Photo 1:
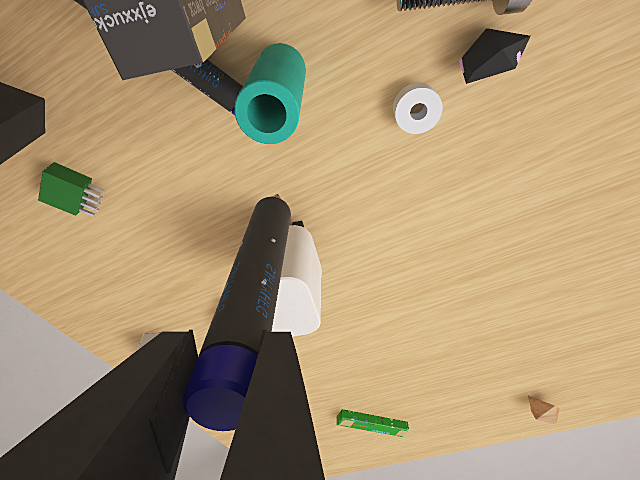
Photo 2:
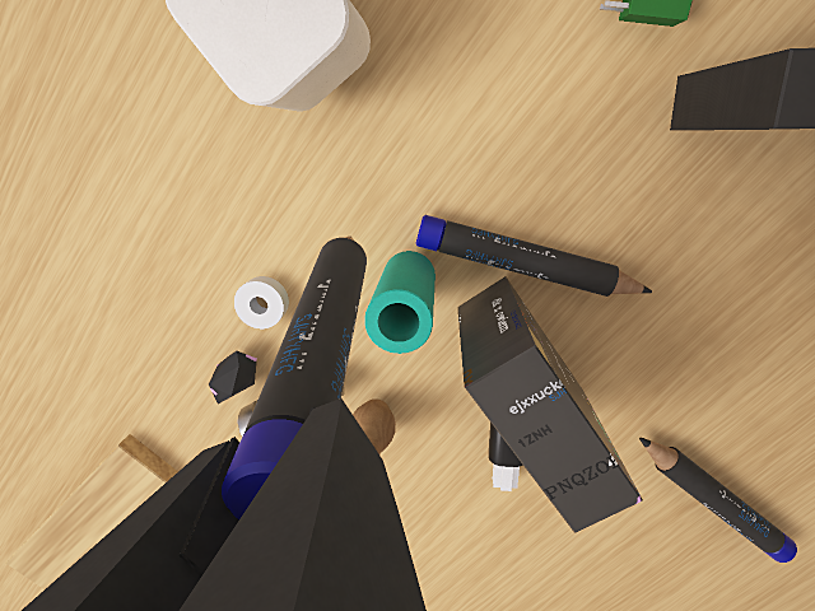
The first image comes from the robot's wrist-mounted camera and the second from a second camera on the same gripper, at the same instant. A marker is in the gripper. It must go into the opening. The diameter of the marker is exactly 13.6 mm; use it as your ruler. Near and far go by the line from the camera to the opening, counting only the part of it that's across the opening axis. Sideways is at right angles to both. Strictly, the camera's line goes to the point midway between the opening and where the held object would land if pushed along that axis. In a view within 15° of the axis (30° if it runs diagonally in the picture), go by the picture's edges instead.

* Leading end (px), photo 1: (277, 195)
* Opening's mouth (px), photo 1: (266, 114)
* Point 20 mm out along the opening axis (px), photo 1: (259, 137)
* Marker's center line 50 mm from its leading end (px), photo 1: (260, 259)
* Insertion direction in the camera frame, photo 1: [0.01, -0.62, 0.78]
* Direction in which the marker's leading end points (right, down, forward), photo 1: [0.00, -0.48, 0.88]
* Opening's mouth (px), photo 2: (398, 322)
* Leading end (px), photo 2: (349, 237)
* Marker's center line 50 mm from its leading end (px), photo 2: (326, 315)
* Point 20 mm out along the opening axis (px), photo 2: (392, 346)
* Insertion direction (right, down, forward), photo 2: [0.06, -0.33, 0.94]
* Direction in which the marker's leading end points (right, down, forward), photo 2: [0.00, -0.48, 0.88]
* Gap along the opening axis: 2 mm
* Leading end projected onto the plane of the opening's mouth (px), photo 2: (350, 236)
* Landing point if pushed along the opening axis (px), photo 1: (277, 193)
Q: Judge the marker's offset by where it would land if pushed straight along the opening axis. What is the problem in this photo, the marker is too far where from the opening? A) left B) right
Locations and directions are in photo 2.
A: A
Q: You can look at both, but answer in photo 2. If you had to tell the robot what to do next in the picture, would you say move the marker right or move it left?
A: I'd say move it right.
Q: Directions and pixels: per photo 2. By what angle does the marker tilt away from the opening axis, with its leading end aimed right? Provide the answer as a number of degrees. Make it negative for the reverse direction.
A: -7
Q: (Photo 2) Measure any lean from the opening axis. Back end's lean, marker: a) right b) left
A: a
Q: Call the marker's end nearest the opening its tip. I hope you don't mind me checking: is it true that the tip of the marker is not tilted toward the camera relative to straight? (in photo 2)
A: No
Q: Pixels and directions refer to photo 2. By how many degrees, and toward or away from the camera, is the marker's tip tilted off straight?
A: 7 degrees, toward the camera.
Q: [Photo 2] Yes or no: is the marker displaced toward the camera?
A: Yes
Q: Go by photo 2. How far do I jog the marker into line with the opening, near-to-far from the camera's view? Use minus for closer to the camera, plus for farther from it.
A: +20 mm
